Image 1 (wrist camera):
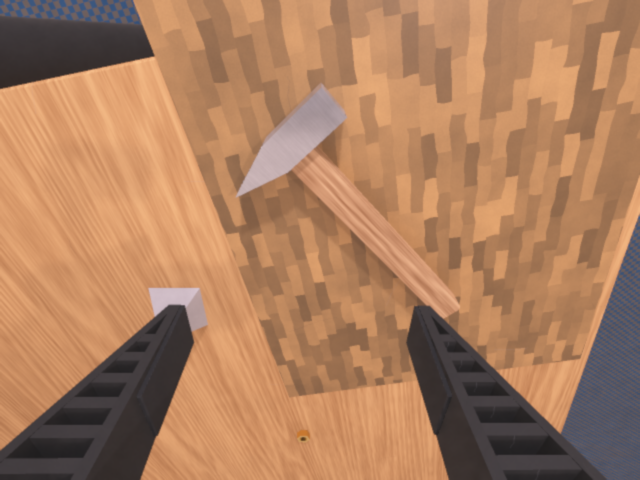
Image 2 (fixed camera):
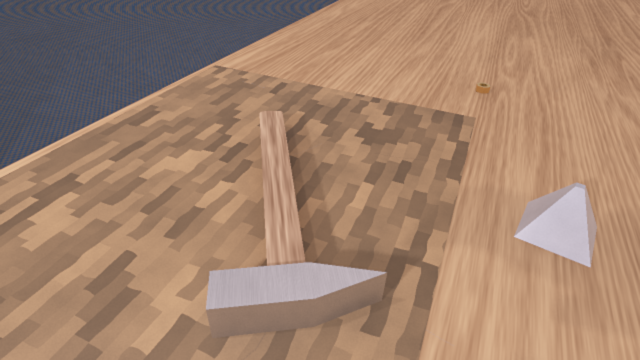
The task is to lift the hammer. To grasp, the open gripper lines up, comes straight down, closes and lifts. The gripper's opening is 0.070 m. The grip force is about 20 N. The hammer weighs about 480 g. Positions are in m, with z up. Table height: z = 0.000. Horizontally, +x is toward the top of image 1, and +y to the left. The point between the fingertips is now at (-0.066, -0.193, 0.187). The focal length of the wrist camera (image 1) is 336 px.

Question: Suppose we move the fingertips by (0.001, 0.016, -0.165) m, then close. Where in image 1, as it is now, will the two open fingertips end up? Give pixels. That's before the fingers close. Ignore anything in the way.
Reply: (238, 158) and (333, 159)

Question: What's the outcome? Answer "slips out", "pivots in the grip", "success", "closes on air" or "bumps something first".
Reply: success

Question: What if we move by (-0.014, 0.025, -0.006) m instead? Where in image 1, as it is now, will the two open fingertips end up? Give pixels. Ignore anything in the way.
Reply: (132, 341) and (330, 342)

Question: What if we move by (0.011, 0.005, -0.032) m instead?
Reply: (196, 240) and (379, 242)

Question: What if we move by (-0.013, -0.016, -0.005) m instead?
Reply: (247, 338) and (446, 339)

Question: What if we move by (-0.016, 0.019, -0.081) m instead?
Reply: (208, 236) and (336, 237)

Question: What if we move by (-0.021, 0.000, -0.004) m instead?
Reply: (206, 357) and (399, 358)

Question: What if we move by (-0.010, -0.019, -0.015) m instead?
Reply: (260, 314) and (447, 315)

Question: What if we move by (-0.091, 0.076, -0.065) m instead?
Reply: (129, 354) and (242, 354)

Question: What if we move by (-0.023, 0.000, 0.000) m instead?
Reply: (203, 371) and (400, 371)
